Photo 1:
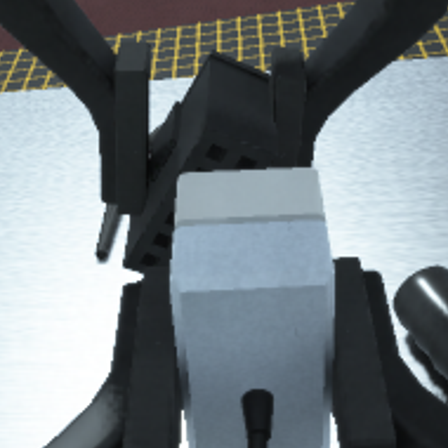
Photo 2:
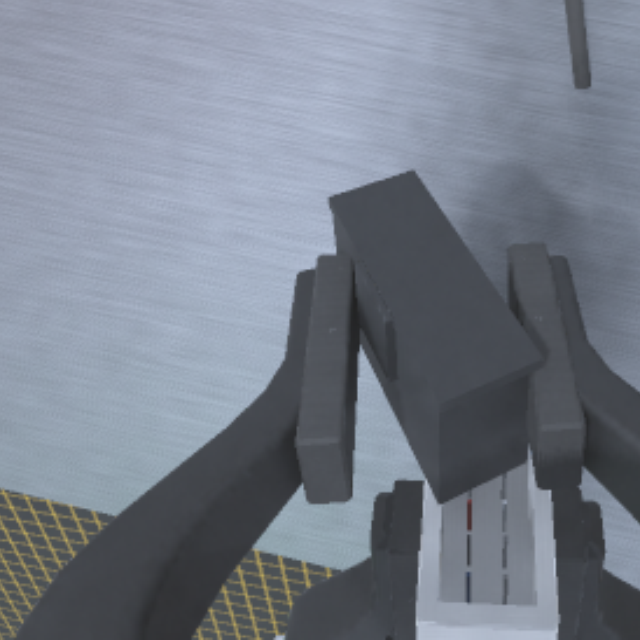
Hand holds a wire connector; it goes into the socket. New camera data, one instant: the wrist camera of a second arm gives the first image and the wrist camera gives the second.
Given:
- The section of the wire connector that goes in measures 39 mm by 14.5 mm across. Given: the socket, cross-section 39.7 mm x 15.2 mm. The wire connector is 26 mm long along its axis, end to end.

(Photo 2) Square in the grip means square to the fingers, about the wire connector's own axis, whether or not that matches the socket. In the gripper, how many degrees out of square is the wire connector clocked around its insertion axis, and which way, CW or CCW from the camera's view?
23° CCW

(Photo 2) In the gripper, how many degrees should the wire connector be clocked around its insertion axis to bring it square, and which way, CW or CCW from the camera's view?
23° CW

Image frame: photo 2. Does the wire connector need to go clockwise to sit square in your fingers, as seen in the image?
Yes

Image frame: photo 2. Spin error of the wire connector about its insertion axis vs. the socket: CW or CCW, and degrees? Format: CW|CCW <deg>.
CCW 29

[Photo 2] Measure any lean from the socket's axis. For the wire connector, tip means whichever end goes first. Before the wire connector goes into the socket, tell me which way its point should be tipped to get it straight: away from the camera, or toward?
Toward

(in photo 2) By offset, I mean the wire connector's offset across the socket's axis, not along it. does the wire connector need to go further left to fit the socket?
no

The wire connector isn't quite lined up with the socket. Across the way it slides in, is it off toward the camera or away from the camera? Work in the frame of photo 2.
away

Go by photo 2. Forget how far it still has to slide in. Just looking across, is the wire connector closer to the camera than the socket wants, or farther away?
farther away
